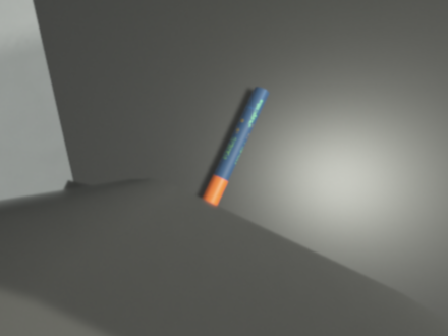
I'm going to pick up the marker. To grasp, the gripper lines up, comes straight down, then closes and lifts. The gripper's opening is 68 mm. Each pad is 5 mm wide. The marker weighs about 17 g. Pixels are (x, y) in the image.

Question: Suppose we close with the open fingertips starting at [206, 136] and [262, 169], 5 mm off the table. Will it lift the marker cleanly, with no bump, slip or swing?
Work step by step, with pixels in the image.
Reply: Way in: clear.
The fingers overlap it by 12 mm from their tips.
Width at the pads: 16 mm
Once gripped, the pads press on it about 5° from head-on.
Weight: about 17 g
Center of mass: [233, 152], 0 mm horizontally from the middle of where it's gripped
The pads can hold that.
Answer: Yes.
